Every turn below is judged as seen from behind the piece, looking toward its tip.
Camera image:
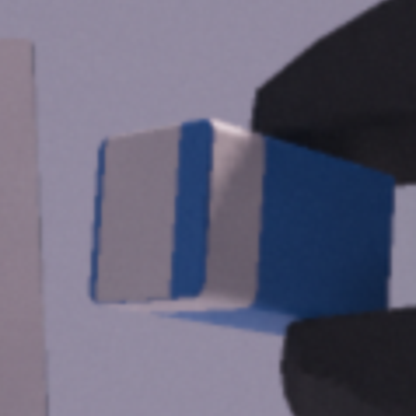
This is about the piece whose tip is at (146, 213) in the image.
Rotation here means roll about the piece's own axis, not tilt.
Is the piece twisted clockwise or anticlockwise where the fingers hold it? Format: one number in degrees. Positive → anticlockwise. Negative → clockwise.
17
